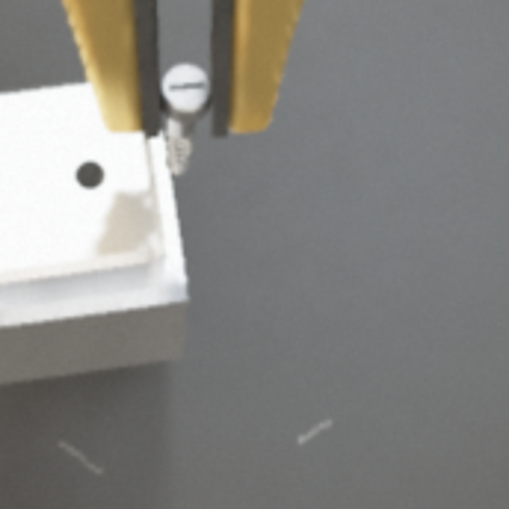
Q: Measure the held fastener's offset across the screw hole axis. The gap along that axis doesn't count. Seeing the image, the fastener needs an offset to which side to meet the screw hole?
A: The left
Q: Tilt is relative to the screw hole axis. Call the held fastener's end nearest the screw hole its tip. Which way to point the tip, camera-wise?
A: Away from the camera.
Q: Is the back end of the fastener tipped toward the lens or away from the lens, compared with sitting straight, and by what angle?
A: Away from the lens, 6°
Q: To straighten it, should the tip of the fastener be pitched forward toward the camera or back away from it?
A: The tip should be pitched back away from the camera.
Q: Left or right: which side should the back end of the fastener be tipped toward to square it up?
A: Left
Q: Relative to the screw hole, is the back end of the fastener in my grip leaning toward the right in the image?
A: Yes
